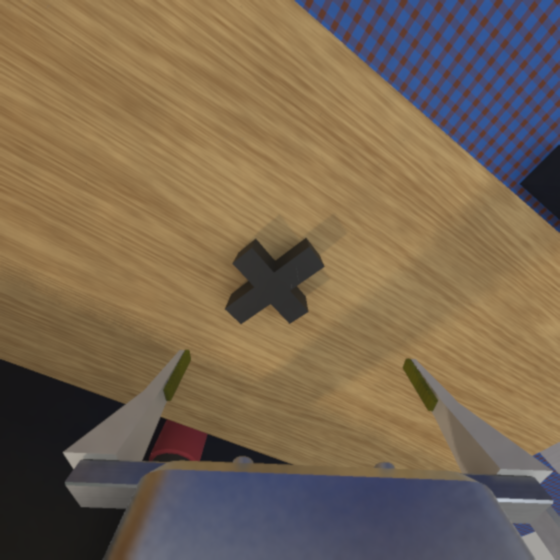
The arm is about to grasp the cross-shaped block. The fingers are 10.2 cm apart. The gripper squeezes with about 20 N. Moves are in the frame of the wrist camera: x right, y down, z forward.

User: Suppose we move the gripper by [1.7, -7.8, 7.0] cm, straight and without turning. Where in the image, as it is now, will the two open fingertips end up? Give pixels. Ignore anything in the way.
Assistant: [247, 225] and [377, 230]

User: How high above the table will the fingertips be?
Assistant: 7.0 cm

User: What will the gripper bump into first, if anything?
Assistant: Nothing

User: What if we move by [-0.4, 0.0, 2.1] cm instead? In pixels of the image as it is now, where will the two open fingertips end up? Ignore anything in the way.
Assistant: [198, 342] and [376, 349]

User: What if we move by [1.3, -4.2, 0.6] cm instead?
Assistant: [220, 266] and [423, 274]

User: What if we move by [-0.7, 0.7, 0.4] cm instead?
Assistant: [179, 364] and [385, 372]

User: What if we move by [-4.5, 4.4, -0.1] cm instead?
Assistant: [94, 448] and [309, 456]

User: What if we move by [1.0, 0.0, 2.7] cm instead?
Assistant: [225, 339] and [396, 346]

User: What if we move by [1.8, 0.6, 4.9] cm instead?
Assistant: [243, 340] and [390, 345]

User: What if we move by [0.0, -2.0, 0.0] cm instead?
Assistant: [190, 312] and [403, 321]
